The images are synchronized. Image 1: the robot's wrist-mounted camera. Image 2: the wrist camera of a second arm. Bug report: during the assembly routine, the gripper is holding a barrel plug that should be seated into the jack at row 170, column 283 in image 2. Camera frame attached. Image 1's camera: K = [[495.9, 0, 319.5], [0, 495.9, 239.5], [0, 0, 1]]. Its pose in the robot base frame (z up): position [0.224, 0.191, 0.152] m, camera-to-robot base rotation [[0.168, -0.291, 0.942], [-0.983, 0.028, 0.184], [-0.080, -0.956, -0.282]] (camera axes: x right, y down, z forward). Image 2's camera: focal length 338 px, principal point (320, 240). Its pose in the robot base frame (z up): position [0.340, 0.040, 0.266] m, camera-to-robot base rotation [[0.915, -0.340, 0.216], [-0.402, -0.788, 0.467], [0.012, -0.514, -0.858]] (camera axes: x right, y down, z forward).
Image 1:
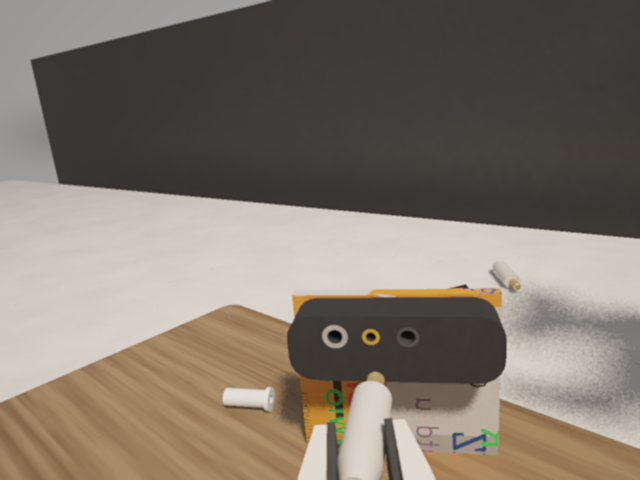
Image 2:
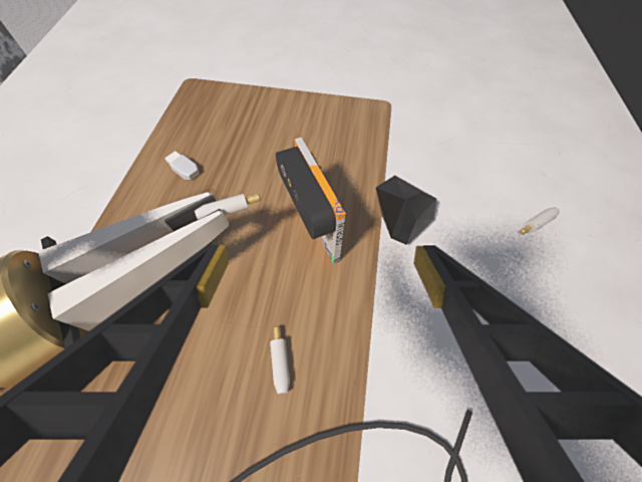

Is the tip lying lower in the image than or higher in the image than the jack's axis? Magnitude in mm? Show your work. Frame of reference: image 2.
Tip at (259, 197), jack at (283, 170)
Gap along the axis ≈ 25.4 mm
Pushed straight in, it lands at (291, 186)
Its miss has a component of 17.9 px down in the image
Scale that way ≈ 1.31 px/mm
Offset = 17.9 / 1.31 = 13.7 mm
Answer: Lower, 13.7 mm
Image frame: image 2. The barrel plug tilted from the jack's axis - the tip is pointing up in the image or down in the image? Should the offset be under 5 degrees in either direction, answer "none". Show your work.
Tip at (259, 197)
30 mm back along its center line: (220, 208)
If it were straight, that would be at (221, 209)
The difference has a component of 1.4 px up in the image
At about 1.38 px/mm, that's 1.4 / 1.38 = 1.0 mm
Its rear end leans asin(1.0 / 30) = 2° that way, so its tip points down in the image
Answer: none
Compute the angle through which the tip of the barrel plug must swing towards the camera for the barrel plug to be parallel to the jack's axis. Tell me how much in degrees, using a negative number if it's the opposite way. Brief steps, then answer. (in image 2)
If it were straight, the barrel plug would be seen about 85° from end-on
It's seen about 86° from end-on
Its rear end leans 86 - 85 = 1° farther from the camera, so its tip points closer to the camera
Answer: -1
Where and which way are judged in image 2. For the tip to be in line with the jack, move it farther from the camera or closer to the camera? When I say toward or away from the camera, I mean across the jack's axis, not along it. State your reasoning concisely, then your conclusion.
Image 2: tip at (259, 197), jack at (283, 170)
Image 1: tip at (376, 378), jack at (334, 336)
Let g be the gap along the axis, d the offset away from image 2's camera, and s the offset downward in image 2
s ≈ 13.7 mm
In image 2 it looks 23.1 mm out along the axis: 0.98 g + 0.18 d = 23.1
In image 1 it looks 8.7 mm out along the axis: 0.49 g + 0.81 d + 0.32 s = 8.7
Solving: g = 25.4 mm, d = -10.0 mm
Answer: Farther
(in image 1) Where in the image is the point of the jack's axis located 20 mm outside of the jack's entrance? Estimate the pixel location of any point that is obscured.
(326, 364)
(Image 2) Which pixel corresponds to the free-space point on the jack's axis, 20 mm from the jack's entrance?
(259, 178)
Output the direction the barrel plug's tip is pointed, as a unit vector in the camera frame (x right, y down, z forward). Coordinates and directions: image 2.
[0.93, -0.31, 0.20]
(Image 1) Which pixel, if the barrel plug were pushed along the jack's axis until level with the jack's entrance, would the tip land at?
(380, 340)
